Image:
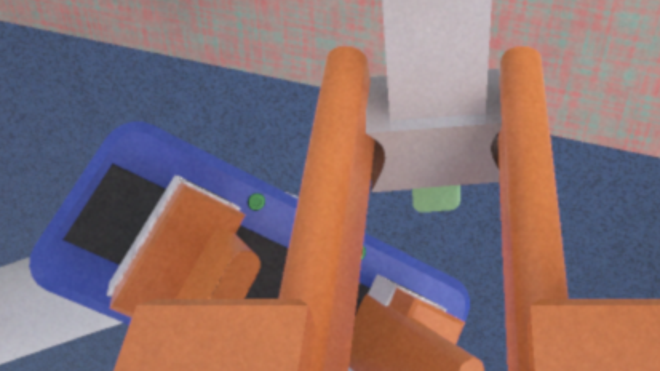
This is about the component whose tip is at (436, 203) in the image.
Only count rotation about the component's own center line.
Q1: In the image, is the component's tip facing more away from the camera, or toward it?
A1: Away
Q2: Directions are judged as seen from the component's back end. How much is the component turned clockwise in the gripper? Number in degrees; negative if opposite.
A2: -6.7
